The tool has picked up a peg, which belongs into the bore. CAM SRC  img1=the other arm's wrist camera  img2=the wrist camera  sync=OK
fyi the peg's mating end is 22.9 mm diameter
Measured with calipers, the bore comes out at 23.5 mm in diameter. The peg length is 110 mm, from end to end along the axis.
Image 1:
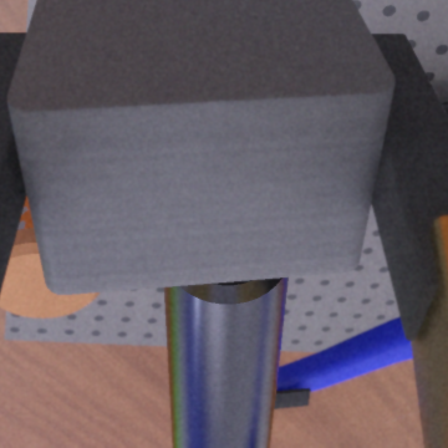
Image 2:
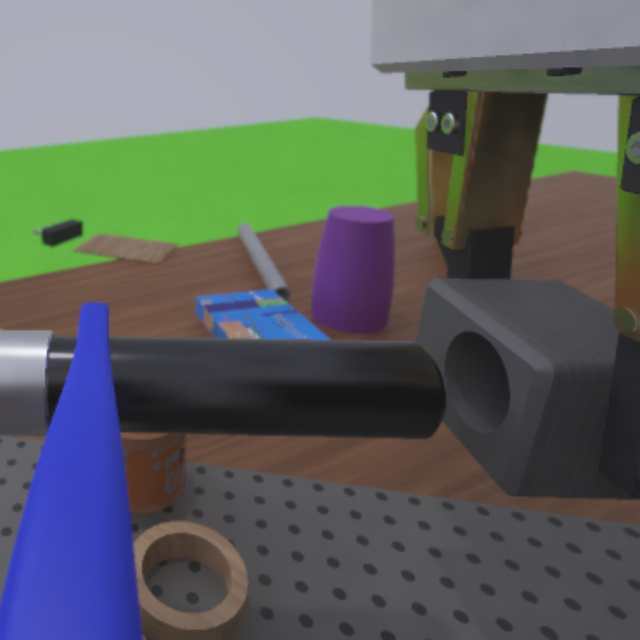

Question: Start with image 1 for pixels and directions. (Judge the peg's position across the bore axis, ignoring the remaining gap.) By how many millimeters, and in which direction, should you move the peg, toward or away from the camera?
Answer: 2.7 mm toward the camera
